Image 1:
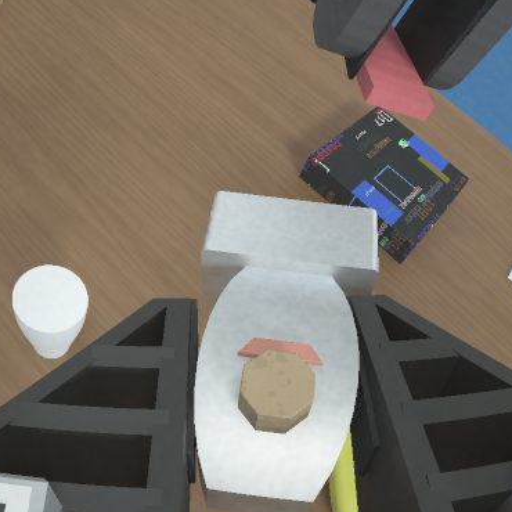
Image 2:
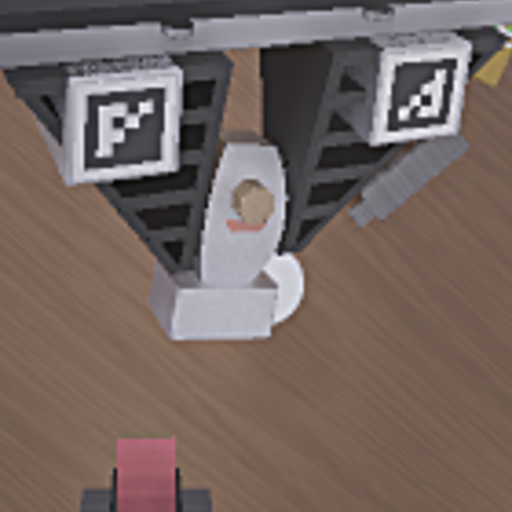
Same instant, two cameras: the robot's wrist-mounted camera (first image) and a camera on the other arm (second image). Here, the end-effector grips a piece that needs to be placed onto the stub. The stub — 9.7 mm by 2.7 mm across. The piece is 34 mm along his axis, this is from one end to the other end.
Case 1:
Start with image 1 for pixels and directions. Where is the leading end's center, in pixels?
(291, 232)

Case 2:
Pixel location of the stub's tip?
(400, 104)

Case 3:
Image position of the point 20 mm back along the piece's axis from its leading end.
(275, 375)

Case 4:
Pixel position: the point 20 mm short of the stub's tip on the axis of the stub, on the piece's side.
(444, 213)

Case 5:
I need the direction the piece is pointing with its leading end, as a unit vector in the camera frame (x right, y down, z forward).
[0.17, -0.66, 0.73]

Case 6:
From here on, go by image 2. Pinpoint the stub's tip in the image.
(146, 443)

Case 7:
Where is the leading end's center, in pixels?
(208, 321)

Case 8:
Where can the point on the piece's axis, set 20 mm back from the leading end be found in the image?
(227, 214)

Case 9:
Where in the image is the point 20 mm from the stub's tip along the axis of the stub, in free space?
(147, 333)

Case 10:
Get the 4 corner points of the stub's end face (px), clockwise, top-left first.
(117, 438), (175, 437), (176, 449), (117, 450)

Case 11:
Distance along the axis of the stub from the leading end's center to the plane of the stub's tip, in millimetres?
13 mm

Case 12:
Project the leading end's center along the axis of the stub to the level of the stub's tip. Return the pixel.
(207, 386)

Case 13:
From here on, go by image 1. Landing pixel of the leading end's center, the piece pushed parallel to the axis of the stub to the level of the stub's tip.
(282, 163)

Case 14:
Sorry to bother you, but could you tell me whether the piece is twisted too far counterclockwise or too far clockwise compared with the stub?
Counterclockwise

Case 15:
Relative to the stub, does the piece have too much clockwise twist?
No.

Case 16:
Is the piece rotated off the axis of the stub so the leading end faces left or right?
right

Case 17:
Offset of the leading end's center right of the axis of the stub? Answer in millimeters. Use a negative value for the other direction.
-18

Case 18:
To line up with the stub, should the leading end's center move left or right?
right

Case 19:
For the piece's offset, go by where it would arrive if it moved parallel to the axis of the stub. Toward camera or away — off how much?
5 mm away from the camera.

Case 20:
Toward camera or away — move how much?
5 mm toward the camera.
